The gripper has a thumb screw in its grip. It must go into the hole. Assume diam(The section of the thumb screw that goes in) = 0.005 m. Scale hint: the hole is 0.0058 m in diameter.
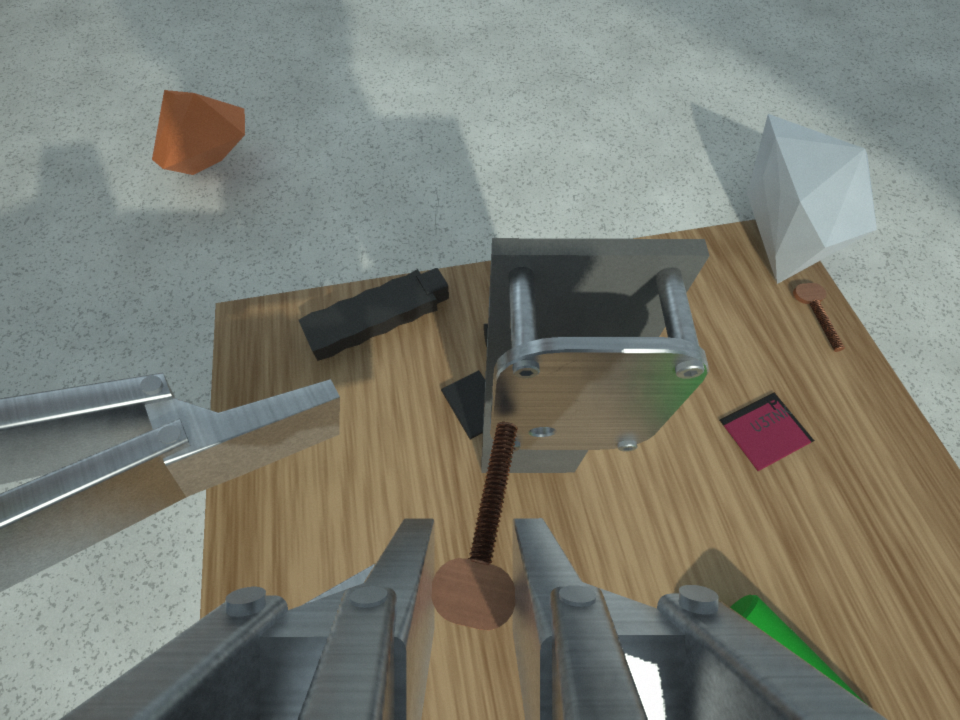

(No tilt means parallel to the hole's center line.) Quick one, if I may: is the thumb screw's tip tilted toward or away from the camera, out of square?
Away
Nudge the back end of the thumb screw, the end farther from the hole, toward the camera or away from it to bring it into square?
Away from it
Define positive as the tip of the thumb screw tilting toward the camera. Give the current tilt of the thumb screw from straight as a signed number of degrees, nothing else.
-2
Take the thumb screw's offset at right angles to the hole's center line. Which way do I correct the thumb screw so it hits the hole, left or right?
right
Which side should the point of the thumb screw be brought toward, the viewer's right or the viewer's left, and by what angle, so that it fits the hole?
The viewer's left, 12°
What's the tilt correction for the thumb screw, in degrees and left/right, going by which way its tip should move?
12° left
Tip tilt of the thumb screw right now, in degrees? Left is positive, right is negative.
-12°
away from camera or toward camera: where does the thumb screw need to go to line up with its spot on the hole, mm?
away from camera, 9.2 mm
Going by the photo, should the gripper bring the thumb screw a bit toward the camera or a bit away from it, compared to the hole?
A bit away from the camera, 9.2 mm.
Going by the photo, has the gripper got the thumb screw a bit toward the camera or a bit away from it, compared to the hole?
A bit toward the camera, 9.2 mm.
